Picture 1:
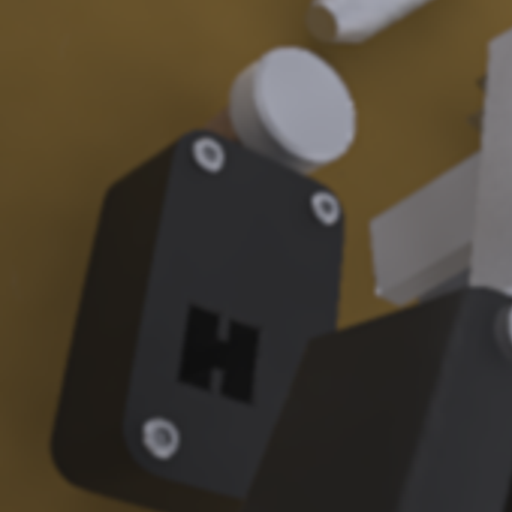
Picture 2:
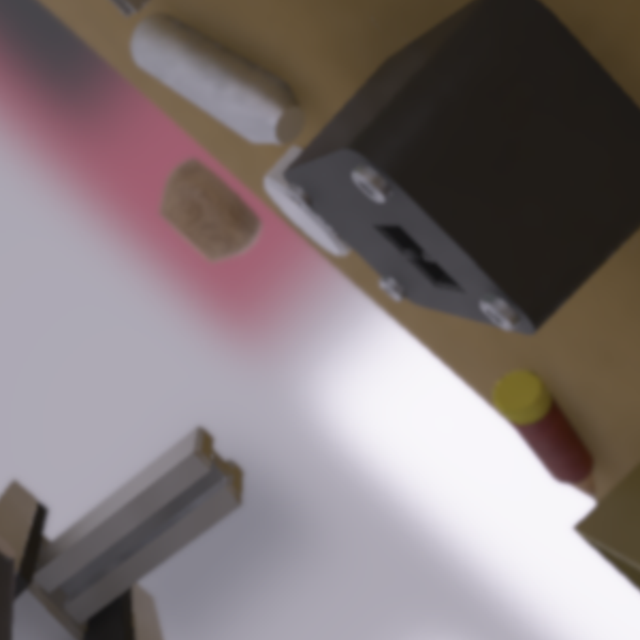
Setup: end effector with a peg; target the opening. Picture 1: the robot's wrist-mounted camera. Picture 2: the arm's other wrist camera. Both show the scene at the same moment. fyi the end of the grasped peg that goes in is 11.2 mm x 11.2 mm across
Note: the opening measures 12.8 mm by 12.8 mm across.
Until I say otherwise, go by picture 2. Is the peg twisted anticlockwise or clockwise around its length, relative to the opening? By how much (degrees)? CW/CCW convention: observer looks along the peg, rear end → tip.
0 degrees
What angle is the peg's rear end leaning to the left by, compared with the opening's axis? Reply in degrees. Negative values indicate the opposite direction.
9
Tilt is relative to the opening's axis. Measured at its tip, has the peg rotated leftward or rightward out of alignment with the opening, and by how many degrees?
Rightward, 9°
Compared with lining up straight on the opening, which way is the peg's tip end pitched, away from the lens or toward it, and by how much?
Toward the lens, 10°
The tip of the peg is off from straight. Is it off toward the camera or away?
toward
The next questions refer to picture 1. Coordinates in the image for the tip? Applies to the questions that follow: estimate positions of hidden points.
(401, 275)
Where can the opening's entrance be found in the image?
(222, 353)
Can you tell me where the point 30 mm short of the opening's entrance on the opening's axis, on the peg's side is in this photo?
(344, 306)
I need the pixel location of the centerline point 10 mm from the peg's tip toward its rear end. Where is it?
(461, 240)
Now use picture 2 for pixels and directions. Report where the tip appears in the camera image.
(223, 461)
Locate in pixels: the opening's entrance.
(418, 258)
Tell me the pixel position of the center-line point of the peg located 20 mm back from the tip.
(129, 532)
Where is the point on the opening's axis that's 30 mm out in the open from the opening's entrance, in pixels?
(276, 406)
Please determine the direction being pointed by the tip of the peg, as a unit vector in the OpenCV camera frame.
[0.74, -0.59, -0.32]
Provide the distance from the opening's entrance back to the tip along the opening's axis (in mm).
42 mm
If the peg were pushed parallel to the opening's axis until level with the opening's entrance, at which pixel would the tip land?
(417, 259)
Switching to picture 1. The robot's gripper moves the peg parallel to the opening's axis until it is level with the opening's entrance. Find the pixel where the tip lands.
(222, 348)
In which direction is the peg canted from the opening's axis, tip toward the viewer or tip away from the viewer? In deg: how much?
toward, 12 degrees
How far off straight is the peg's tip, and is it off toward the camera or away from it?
12°, toward the camera
